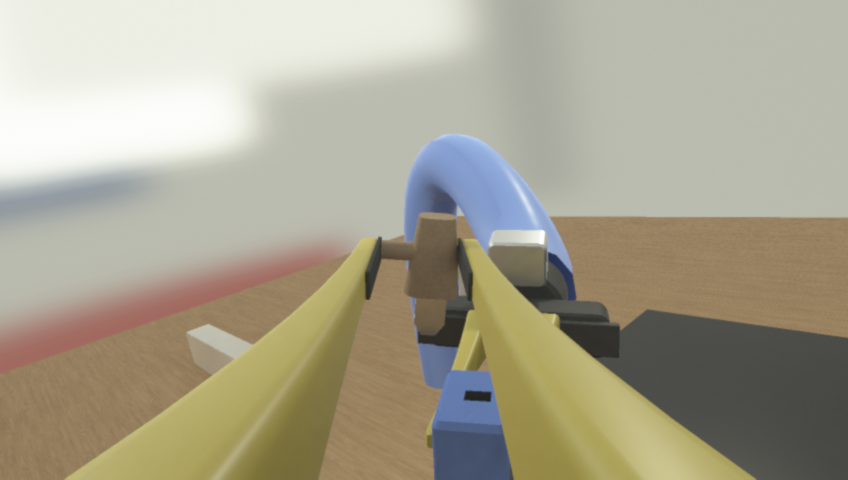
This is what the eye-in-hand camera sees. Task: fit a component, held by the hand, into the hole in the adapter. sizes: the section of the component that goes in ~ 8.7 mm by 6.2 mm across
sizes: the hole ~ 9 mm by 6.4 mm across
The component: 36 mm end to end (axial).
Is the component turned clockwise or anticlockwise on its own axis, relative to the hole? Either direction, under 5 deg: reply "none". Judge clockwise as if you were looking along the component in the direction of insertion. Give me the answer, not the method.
anticlockwise
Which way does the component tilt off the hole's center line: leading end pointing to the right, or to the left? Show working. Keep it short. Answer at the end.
Leading end at (427, 332)
30 mm back along its center line: (435, 237)
If it were straight, that would be at (423, 233)
The difference has a component of 13.1 px to the right
At about 3.59 px/mm, that's 13.1 / 3.59 = 3.6 mm
Its back end leans asin(3.6 / 30) = 7° that way, so its leading end points to the left
Final answer: left
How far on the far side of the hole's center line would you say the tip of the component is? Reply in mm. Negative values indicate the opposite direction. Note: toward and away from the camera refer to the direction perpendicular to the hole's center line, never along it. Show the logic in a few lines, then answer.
Leading end at (427, 332), hole at (477, 396)
Gap along the axis ≈ 29.4 mm
Pushed straight in, it lands at (432, 421)
Its miss has a component of 24.7 px nearer to the camera
Scale that way ≈ 1.72 px/mm
Offset = 24.7 / 1.72 = 14.4 mm
Final answer: -14.4
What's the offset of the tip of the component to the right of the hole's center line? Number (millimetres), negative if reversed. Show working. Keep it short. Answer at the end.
Leading end at (427, 332), hole at (477, 396)
Gap along the axis ≈ 29.4 mm
Pushed straight in, it lands at (432, 421)
Its miss has a component of 46.5 px to the left
Scale that way ≈ 3.12 px/mm
Offset = 46.5 / 3.12 = 14.9 mm
Final answer: -14.9
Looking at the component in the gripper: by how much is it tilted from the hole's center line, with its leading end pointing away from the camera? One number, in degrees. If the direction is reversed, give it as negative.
7
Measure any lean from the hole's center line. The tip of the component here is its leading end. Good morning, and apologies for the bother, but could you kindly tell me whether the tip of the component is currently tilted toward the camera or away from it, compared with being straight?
Away
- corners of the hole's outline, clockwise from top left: (465, 390), (491, 391), (490, 401), (463, 400)
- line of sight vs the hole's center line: 60 deg
